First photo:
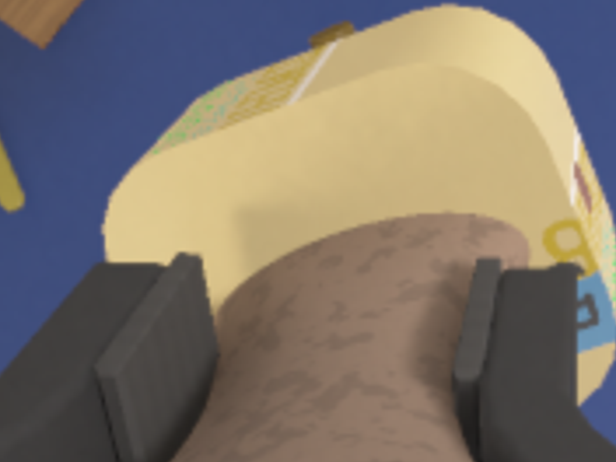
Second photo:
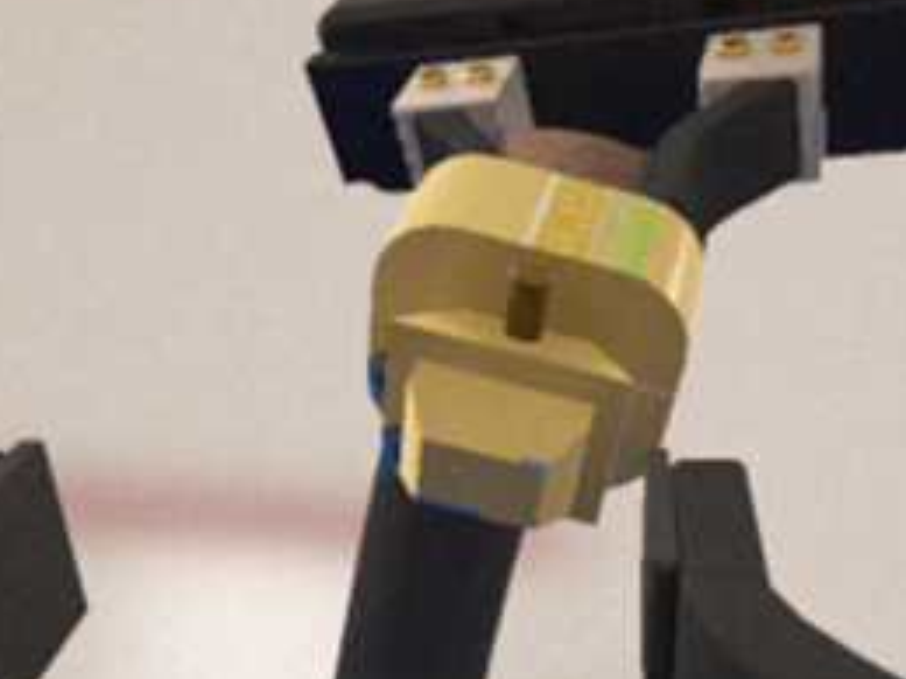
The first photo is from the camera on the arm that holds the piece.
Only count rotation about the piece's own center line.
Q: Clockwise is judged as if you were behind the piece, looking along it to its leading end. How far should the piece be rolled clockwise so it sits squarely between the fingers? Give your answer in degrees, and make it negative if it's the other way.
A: 21
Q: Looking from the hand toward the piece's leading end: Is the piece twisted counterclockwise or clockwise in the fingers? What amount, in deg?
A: counterclockwise, 21°
